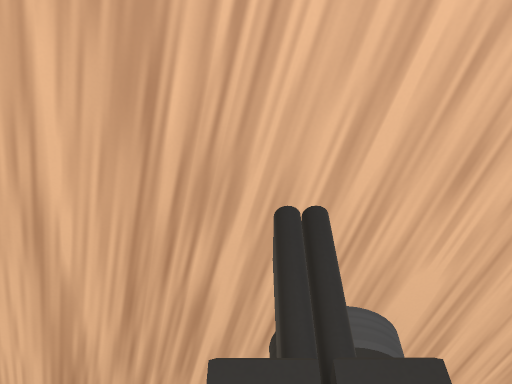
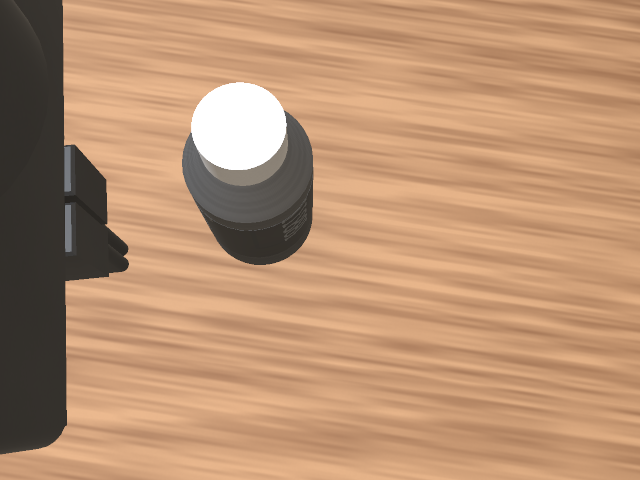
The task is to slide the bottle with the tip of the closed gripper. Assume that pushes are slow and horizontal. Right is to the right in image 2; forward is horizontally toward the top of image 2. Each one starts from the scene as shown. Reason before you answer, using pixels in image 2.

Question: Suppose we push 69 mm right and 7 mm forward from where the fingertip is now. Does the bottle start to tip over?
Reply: Center of mass: (253, 184)
Path: (104, 259) to (276, 242)
The push is 13 mm up, and the edge of the base is 22 mm past the center of mass.
Tipping takes table friction over about 1.7, and most tables have less.
Answer: No.

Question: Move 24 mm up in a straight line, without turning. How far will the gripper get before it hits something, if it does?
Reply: Path of the gripper's tip: (104, 259) to (84, 244)
Height above the table: 13 mm to 37 mm
Nothing is in the way.
Answer: All the way
